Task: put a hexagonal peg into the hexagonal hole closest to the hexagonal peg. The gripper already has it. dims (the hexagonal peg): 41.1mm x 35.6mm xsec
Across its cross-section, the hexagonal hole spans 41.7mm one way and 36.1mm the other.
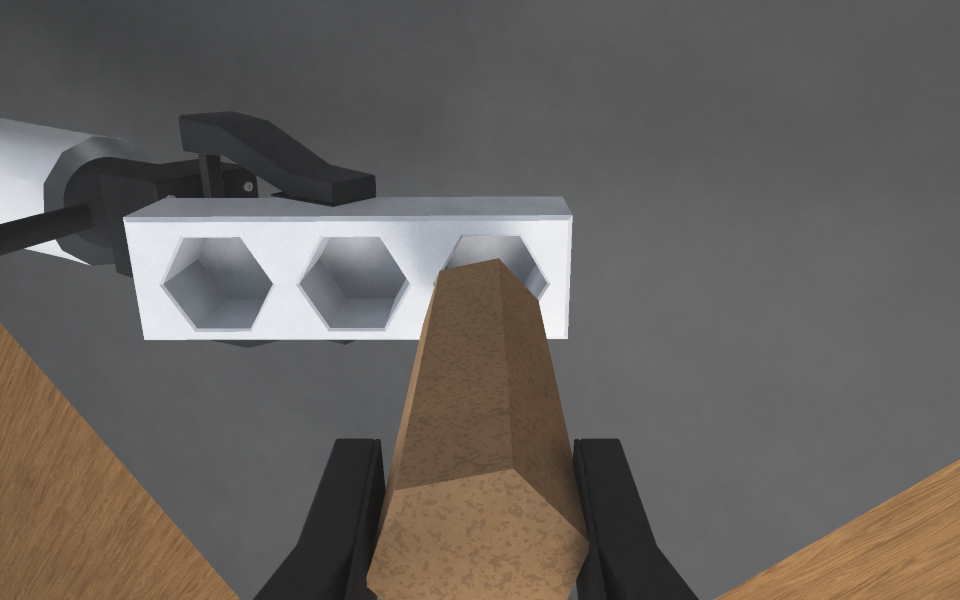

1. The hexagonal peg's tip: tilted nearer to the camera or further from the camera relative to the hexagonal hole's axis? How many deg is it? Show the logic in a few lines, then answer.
Tip at (480, 312)
50 mm back along its center line: (479, 374)
If it were straight, that would be at (479, 374)
The difference has a component of 0.0 px nearer to the camera
At about 3.24 px/mm, that's 0.0 / 3.24 = 0.0 mm
Its tail end leans asin(0.0 / 50) = 0° that way
So: 0 degrees
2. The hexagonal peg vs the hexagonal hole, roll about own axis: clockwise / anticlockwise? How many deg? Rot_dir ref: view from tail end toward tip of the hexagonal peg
anticlockwise, 12 degrees
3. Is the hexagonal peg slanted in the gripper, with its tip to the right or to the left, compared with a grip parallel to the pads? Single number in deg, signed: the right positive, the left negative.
0
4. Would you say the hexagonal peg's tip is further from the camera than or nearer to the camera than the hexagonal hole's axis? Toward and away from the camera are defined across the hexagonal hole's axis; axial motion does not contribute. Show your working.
Tip at (480, 312), hexagonal hole at (491, 283)
Gap along the axis ≈ 21.1 mm
Pushed straight in, it lands at (480, 292)
Its miss has a component of 9.0 px further from the camera
Scale that way ≈ 2.53 px/mm
Offset = 9.0 / 2.53 = 3.6 mm
So: further
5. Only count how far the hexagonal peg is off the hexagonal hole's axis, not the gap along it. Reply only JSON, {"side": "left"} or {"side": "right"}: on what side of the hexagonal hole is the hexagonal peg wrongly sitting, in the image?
{"side": "left"}
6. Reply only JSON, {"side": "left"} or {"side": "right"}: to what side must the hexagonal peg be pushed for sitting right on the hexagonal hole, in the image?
{"side": "right"}
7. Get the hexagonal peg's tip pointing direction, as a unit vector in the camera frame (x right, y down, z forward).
[0.01, -0.33, 0.94]
